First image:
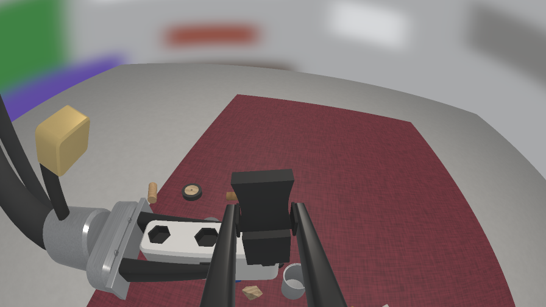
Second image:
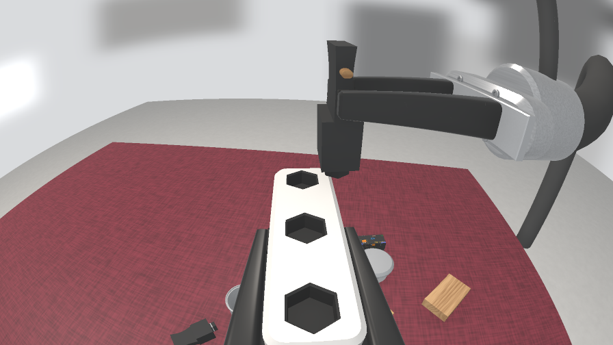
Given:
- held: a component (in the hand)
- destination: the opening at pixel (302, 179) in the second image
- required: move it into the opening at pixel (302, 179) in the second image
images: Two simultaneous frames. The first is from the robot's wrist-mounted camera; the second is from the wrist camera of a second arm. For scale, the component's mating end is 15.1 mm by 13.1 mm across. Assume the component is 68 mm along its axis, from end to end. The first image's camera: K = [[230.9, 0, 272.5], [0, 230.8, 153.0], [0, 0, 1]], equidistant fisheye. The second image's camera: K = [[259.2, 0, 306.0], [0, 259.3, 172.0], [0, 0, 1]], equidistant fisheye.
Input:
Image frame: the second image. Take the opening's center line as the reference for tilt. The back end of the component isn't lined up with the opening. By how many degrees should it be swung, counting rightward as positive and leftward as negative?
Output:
+2°

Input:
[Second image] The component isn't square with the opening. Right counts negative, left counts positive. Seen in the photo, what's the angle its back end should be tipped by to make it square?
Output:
-2°

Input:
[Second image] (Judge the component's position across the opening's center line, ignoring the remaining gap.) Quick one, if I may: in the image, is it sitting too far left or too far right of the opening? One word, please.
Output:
right

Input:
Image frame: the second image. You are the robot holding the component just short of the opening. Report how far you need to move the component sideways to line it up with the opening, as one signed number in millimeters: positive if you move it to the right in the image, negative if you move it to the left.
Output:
-18.0 mm

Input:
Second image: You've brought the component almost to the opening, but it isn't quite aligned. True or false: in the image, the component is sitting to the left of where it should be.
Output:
False

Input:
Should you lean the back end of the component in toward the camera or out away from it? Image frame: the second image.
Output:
away

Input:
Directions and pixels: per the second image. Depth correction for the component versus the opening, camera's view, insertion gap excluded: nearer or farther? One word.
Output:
nearer

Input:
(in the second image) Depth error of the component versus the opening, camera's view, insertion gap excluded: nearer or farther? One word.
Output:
farther
